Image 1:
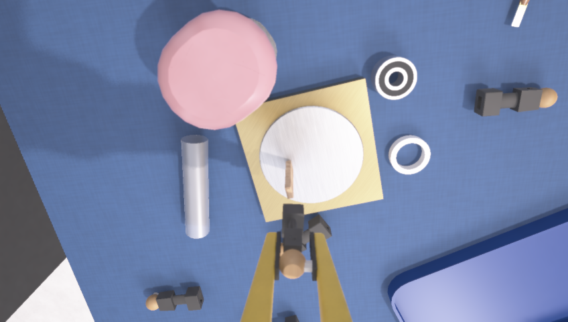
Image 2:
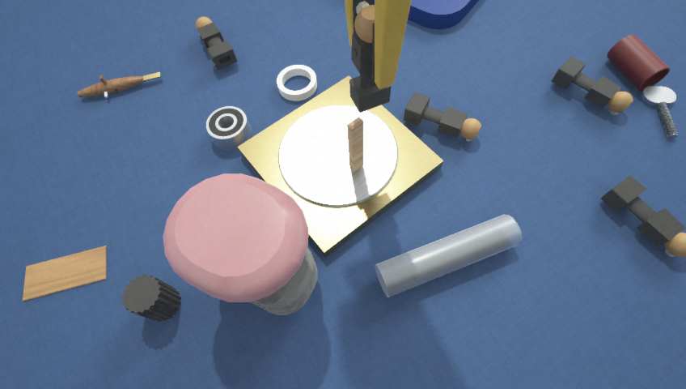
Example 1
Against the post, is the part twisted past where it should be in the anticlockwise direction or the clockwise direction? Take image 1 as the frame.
clockwise

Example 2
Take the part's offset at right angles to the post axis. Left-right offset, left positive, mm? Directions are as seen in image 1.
-2.2 mm

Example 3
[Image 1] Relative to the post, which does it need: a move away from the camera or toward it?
toward

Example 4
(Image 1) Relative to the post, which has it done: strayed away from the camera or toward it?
away
